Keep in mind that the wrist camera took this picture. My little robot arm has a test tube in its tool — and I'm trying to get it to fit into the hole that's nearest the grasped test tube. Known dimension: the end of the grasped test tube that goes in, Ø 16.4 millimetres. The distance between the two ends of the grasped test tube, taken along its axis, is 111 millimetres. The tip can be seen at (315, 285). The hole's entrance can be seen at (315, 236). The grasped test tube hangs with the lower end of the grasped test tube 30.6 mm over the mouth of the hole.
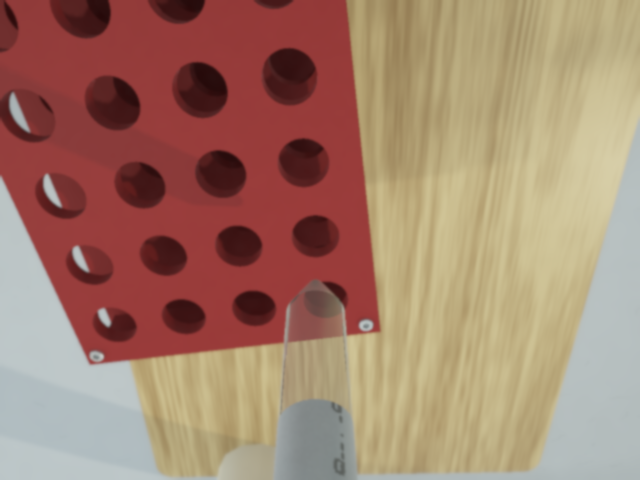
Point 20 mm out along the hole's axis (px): (315, 266)
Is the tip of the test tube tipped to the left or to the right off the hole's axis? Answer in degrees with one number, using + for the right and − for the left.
0
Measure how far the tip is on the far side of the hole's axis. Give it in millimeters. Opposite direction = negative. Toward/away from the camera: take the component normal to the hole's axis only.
0.1
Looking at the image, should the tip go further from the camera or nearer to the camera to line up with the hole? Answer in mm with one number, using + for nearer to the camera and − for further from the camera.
0.1
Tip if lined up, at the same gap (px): (315, 284)
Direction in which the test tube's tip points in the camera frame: [0.00, -0.50, 0.86]
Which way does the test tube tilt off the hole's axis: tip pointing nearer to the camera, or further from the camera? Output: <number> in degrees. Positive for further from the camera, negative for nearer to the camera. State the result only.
0
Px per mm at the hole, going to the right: 2.8
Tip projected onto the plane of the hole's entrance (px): (315, 236)
